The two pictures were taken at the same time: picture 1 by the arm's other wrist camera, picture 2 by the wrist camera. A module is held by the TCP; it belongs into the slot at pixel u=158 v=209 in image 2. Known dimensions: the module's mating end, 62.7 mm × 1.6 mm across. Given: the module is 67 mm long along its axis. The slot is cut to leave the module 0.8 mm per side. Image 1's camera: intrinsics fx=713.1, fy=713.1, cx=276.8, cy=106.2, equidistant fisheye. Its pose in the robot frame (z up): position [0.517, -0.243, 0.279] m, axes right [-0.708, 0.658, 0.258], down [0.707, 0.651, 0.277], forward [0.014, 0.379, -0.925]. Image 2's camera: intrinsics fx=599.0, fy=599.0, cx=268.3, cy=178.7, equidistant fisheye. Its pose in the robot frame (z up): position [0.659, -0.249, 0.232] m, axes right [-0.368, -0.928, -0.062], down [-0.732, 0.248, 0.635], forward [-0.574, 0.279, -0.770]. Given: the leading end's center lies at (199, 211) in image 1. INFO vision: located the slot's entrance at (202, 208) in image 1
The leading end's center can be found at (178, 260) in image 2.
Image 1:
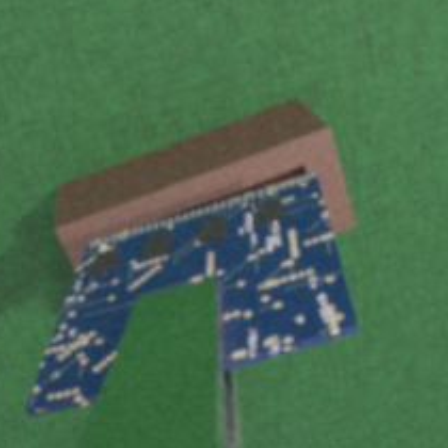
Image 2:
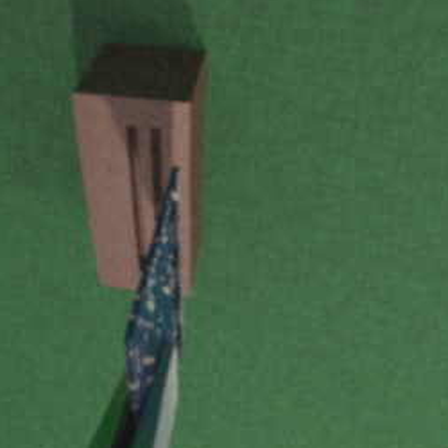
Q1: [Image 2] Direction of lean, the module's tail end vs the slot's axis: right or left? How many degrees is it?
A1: 0 degrees
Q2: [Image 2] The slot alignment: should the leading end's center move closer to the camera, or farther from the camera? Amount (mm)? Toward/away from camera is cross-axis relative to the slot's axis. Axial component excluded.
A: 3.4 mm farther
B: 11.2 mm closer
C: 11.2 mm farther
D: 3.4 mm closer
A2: A
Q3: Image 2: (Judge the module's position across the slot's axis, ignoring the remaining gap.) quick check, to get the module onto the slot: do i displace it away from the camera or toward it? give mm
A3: away from the camera, 3.4 mm
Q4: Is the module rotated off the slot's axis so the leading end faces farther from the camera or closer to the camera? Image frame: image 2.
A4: Farther
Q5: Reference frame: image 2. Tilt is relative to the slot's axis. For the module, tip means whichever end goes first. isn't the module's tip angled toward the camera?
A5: no
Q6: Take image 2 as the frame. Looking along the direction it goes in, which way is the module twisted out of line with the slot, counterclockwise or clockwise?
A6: It's twisted 2° counterclockwise out of line.
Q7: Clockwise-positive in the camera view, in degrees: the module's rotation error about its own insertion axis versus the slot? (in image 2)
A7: -2°
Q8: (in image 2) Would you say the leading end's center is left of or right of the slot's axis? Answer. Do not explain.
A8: Right
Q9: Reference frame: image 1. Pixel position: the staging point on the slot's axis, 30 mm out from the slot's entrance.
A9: (222, 257)
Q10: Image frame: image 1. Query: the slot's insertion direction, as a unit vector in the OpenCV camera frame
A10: [-0.26, -0.28, 0.93]
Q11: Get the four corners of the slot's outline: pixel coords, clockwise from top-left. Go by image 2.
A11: (149, 127), (160, 128), (167, 275), (158, 274)
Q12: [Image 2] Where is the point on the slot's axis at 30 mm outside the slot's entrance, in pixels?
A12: (138, 279)
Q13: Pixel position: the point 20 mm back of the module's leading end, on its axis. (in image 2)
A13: (169, 304)
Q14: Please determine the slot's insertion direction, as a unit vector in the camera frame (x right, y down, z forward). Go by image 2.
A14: [0.06, -0.63, 0.77]
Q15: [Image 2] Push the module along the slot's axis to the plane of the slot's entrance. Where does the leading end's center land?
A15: (190, 210)
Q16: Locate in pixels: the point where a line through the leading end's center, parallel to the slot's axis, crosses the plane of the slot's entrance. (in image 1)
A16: (187, 179)
